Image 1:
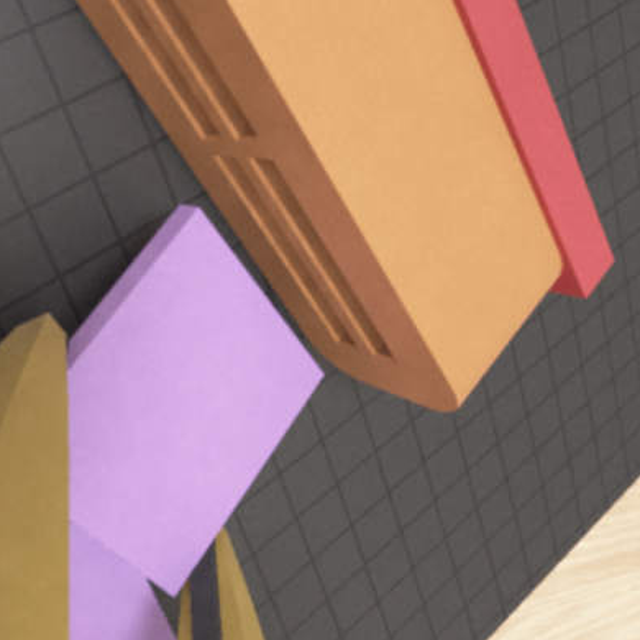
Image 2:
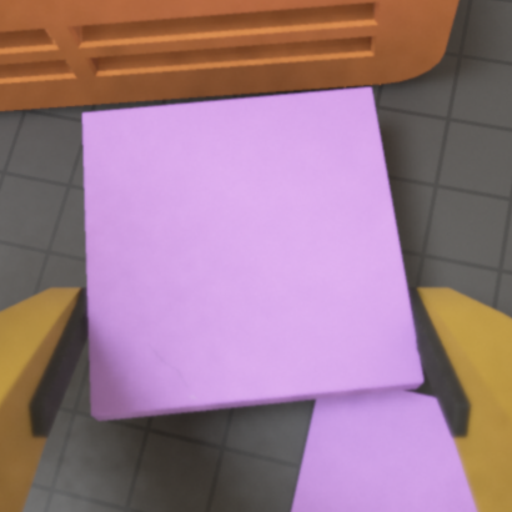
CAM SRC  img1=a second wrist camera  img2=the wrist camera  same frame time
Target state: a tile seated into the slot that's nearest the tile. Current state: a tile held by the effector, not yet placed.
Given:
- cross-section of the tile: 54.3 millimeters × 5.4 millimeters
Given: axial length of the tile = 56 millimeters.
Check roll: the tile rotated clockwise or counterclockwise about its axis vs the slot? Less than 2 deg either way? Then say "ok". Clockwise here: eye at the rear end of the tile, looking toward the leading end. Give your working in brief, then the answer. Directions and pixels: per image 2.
Across its leading end, its midline runs from [85, 119] to [369, 94]
Matched to the slot, that would run from [88, 126] to [370, 87]
So it's rolled about 5° clockwise
Answer: clockwise
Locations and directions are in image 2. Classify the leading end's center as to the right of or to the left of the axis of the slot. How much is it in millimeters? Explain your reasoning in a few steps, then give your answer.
Leading end at [228, 106], slot at [230, 56]
Gap along the axis ≈ 11.3 mm
Pushed straight in, it lands at [226, 54]
Its miss has a component of 3.8 px left
Scale that way ≈ 5.13 px/mm
Offset = 3.8 / 5.13 = 0.7 mm
Answer: 0.7 mm left
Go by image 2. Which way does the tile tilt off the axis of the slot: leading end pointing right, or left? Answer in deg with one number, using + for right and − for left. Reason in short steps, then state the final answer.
Leading end at [228, 106]
50 mm back along its center line: [254, 365]
If it were straight, that would be at [234, 370]
The difference has a component of 20.1 px right
At about 5.87 px/mm, that's 20.1 / 5.87 = 3.4 mm
Its rear end leans asin(3.4 / 50) = 4° that way, so its leading end points left
Answer: -4
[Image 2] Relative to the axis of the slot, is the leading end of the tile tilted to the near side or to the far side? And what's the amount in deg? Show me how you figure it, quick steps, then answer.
If it were straight, the tile would be seen about 63° from end-on
It's seen about 59° from end-on
Its rear end leans 63 - 59 = 4° to the near side, so its leading end points to the far side
Answer: 4 deg to the far side
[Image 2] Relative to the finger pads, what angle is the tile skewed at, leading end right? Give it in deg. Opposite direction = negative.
-6
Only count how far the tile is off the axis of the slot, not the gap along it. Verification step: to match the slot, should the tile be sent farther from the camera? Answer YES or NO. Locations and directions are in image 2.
YES
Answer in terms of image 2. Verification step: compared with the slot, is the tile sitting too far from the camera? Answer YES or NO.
NO
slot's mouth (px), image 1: [291, 259]
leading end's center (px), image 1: [258, 296]
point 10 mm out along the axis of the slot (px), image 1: [260, 292]
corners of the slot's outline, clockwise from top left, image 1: [216, 158], [234, 159], [356, 348], [338, 342]
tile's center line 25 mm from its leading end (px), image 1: [186, 394]
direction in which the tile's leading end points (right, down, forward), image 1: [0.60, -0.75, 0.28]
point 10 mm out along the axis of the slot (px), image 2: [231, 103]
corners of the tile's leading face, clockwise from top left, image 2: [82, 112], [371, 86], [367, 101], [88, 126]
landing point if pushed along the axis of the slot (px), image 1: [293, 258]
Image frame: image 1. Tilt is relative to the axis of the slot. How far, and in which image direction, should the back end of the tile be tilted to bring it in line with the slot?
6° to the left
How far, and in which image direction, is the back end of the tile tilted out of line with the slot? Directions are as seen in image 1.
6° to the right
